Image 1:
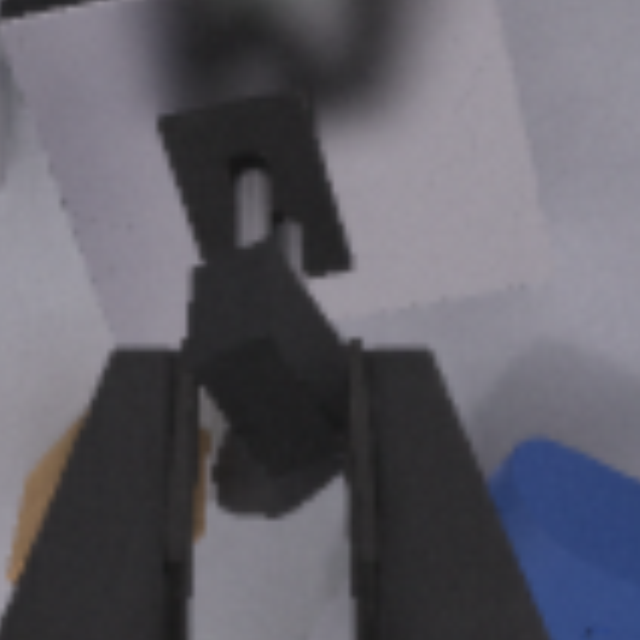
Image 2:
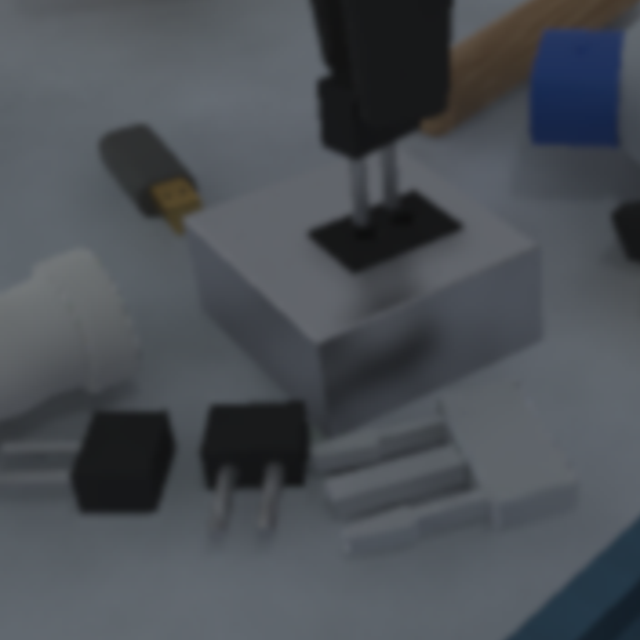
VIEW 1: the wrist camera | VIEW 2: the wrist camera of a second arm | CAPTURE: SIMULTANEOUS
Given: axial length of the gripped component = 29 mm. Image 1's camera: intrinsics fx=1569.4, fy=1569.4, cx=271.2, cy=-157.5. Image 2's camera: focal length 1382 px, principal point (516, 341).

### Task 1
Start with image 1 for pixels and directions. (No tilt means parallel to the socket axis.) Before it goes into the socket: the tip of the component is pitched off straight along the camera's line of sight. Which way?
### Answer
Toward the lens
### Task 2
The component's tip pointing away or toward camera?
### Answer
toward
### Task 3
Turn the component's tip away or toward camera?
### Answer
away
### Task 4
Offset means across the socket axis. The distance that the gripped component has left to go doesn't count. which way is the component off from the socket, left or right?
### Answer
right
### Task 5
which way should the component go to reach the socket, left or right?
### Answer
left
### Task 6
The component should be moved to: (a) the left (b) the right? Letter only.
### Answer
a
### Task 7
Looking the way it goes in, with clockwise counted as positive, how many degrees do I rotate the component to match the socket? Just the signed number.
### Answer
+14.0
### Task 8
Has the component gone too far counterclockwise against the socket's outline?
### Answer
Yes
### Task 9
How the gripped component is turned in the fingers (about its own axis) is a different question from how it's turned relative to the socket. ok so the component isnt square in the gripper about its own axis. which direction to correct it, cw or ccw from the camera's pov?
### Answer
cw
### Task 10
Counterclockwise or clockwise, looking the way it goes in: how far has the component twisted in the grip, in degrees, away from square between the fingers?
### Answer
counterclockwise, 28.3 degrees
